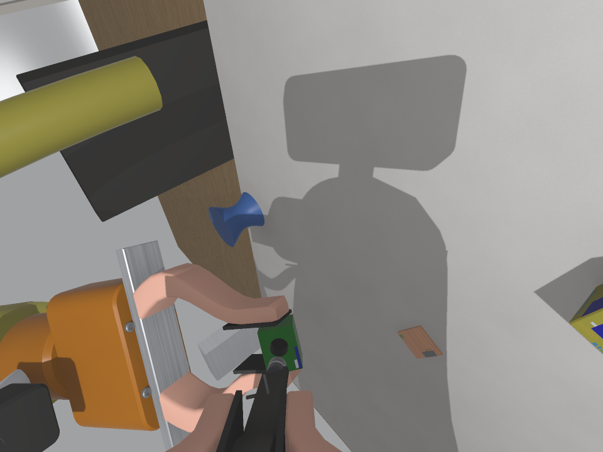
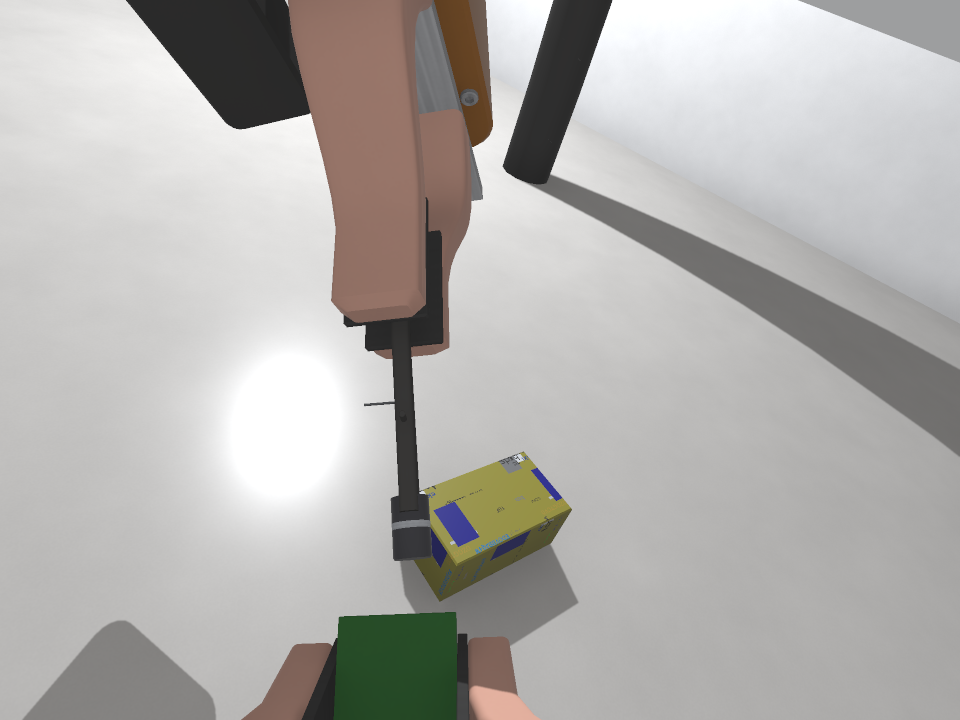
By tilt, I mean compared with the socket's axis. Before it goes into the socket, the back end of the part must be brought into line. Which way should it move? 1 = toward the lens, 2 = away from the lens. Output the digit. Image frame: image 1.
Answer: 2

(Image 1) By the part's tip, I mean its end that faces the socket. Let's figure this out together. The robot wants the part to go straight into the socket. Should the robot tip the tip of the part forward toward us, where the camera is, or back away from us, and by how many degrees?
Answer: Forward toward us, 3 degrees.

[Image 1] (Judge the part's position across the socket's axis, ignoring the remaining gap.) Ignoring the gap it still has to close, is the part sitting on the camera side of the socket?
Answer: No

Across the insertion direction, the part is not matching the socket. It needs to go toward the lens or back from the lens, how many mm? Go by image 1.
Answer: Toward the lens, 3.6 mm.

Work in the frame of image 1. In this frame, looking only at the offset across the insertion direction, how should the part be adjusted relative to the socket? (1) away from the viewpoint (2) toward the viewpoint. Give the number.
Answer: 2

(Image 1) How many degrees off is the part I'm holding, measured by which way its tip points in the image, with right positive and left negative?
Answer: 2°
